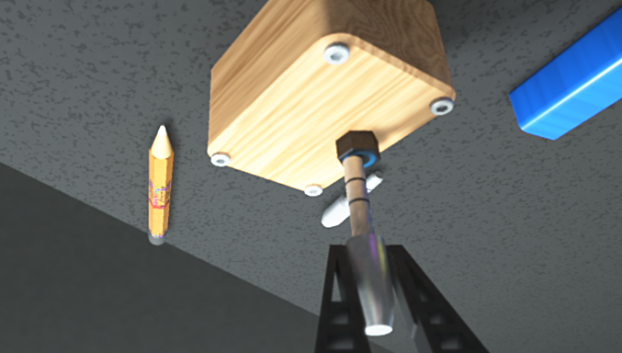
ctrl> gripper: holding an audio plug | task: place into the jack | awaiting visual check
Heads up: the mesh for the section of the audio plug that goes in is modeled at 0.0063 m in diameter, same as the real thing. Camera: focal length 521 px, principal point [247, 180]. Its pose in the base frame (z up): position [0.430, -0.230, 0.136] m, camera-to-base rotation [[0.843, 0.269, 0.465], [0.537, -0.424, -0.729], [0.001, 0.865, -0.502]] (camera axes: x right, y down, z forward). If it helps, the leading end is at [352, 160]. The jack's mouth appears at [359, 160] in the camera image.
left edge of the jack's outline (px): [348, 161]
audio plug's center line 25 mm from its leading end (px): [362, 228]
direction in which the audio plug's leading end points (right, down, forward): [0.00, -0.82, 0.58]
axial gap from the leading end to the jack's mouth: 2.0 mm
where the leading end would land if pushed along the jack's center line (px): [351, 154]
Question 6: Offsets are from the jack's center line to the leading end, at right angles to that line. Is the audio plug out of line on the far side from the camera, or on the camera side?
On the camera side, 3.7 mm.
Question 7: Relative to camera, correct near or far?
Far
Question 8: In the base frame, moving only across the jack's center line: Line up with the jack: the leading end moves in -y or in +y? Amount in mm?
1.1 mm -y
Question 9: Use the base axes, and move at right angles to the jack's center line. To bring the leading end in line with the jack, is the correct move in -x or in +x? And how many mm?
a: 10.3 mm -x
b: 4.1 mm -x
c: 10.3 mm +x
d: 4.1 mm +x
d
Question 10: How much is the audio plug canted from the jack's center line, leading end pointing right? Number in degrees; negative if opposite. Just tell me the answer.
-1
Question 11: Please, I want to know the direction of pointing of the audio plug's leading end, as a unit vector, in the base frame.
[0.05, -0.08, -1.00]
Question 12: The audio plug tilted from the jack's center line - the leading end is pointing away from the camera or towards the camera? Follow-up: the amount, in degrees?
5° away
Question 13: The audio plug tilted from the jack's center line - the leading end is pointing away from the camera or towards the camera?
away
